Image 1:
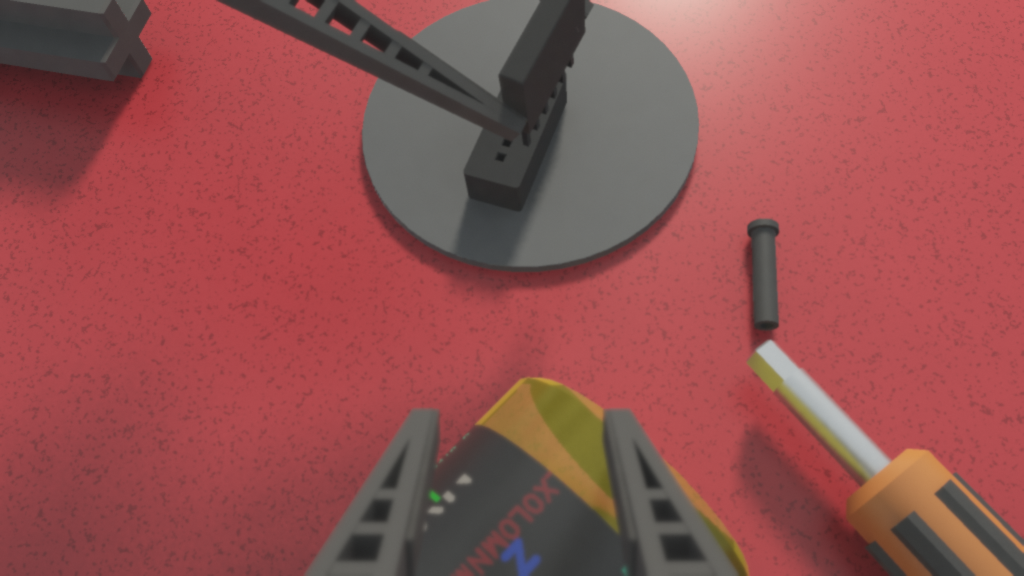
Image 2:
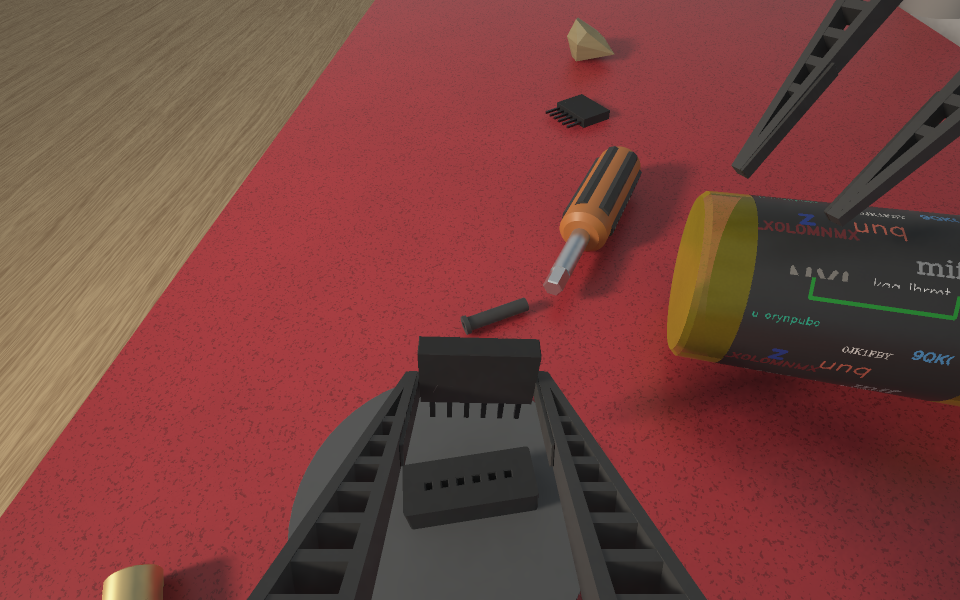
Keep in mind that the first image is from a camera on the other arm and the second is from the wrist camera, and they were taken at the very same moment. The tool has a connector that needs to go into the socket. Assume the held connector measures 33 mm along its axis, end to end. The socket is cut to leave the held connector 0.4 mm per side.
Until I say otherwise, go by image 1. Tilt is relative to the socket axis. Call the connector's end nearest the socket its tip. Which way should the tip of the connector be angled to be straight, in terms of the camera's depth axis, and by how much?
Toward the camera, 7°

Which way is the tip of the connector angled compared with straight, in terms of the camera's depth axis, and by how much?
Away from the camera, 7°

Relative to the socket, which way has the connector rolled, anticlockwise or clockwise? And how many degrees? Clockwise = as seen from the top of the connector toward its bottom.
Clockwise, 7°

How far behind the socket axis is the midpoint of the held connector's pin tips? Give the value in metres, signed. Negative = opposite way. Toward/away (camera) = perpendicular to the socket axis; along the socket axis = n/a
-0.0090

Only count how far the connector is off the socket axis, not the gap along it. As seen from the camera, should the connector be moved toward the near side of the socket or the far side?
far

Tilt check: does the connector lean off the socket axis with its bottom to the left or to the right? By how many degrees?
Right, 1°

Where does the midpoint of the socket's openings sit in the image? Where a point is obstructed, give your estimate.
x=516, y=121

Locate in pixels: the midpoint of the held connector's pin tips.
x=548, y=103

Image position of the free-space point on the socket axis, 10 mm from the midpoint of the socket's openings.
x=513, y=98

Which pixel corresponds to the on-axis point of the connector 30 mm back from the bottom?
x=542, y=31

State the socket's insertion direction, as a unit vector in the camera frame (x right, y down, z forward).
[0.06, 0.45, 0.89]

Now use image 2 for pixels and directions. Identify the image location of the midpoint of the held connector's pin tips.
x=474, y=415

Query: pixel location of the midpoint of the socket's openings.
x=468, y=479

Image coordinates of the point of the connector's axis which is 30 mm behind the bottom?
x=479, y=353

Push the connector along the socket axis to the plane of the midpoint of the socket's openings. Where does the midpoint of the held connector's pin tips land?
x=478, y=442

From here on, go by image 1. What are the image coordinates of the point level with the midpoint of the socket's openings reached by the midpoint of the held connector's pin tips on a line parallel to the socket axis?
x=550, y=145

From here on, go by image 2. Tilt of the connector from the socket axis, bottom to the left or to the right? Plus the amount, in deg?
Left, 7°

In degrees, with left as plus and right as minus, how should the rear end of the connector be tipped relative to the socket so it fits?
+7°
